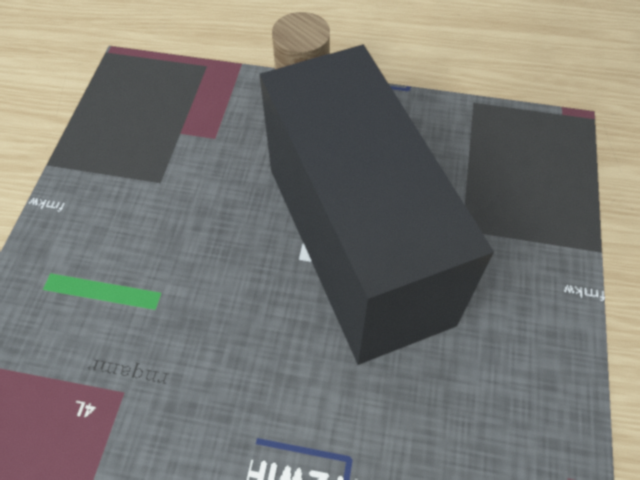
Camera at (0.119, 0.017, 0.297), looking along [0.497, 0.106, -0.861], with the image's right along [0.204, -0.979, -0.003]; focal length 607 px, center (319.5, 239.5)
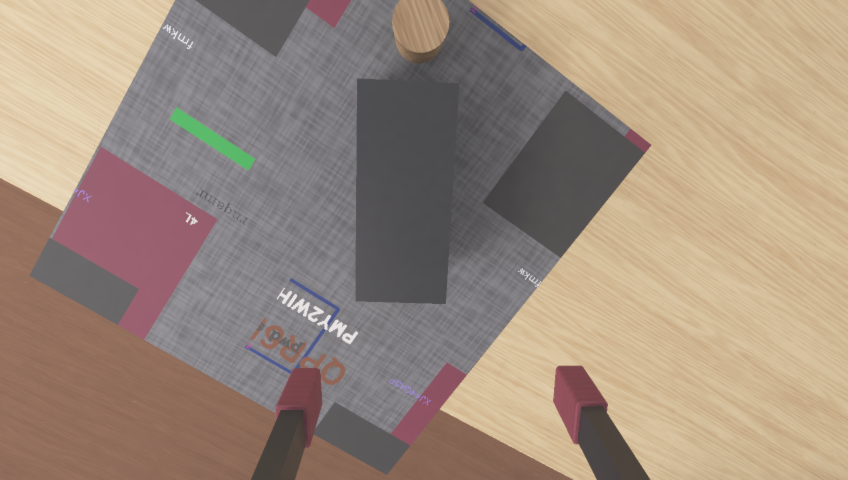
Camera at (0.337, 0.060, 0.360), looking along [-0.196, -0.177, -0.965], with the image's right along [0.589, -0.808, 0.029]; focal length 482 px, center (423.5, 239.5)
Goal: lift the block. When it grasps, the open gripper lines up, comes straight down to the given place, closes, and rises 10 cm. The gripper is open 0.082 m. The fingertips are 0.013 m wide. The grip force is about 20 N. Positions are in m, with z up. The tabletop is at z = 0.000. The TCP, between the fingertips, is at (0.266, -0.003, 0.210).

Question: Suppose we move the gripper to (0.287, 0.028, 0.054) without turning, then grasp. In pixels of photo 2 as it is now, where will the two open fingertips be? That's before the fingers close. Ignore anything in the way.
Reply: (341, 203) and (469, 203)

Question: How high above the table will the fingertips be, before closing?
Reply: 0.054 m

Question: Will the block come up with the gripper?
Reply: Yes
